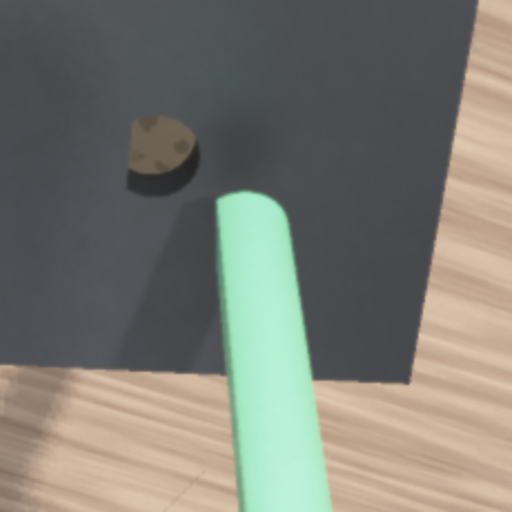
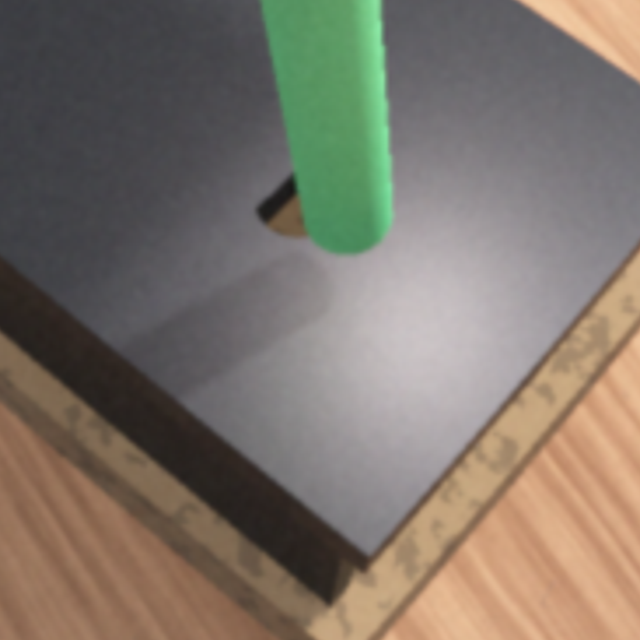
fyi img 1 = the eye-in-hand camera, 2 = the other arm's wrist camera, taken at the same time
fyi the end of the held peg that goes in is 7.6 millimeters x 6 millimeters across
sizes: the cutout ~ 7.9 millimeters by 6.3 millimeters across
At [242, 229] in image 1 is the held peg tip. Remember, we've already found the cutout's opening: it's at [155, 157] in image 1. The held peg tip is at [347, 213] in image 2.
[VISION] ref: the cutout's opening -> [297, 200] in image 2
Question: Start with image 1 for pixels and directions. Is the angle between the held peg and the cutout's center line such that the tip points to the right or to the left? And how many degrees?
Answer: 4° right
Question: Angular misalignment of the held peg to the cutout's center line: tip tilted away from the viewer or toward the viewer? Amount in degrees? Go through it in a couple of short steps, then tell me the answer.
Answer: If it were straight, the held peg would be seen about 28° from end-on
It's seen about 37° from end-on
Its rear end leans 37 - 28 = 9° away from the viewer, so its tip points toward the viewer
Answer: 9° toward
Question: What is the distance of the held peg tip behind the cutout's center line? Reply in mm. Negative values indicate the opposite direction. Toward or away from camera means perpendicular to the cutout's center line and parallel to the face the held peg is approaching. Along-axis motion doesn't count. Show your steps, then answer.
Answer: Image 1: tip at [242, 229], cutout at [155, 157]
Image 2: tip at [347, 213], cutout at [297, 200]
Let g be the gap along the axis, d the offset away from image 1's camera, and s the offset to the right in image 1
s ≈ 6.2 mm
In image 1 it looks 7.0 mm out along the axis: 0.42 g + 0.91 d - 0.05 s = 7.0
In image 2 it looks -0.7 mm out along the axis: 0.53 g - 0.79 d - 0.3 s = -0.7
Solving: g = 8.4 mm, d = 4.2 mm
Answer: 4.2
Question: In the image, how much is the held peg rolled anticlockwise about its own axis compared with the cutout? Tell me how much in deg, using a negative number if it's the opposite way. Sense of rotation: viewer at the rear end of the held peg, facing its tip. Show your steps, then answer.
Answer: Across its tip, its midline runs from [207, 230] to [278, 228]
Matched to the cutout, that would run from [207, 227] to [277, 232]
So it's rolled about 6° anticlockwise
Answer: 6
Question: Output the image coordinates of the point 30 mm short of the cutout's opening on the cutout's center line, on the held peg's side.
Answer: [179, 332]
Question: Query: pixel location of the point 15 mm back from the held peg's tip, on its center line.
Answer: [256, 348]
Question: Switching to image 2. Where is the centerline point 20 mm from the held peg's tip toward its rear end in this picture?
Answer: [332, 99]
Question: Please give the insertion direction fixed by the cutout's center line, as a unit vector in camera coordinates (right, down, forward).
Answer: [-0.02, 0.42, 0.91]
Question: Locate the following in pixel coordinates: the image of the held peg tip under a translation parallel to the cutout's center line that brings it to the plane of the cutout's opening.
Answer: [340, 263]
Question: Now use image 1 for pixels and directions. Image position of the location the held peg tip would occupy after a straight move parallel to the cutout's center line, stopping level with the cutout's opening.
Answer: [232, 186]
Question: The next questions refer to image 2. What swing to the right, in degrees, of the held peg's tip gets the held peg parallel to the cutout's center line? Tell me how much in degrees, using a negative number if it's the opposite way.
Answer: -6
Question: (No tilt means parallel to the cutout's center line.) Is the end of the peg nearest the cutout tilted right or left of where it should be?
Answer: right
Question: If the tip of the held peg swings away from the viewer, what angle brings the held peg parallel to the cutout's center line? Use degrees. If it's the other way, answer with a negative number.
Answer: -8
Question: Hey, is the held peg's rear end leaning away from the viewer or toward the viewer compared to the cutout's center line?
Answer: Toward
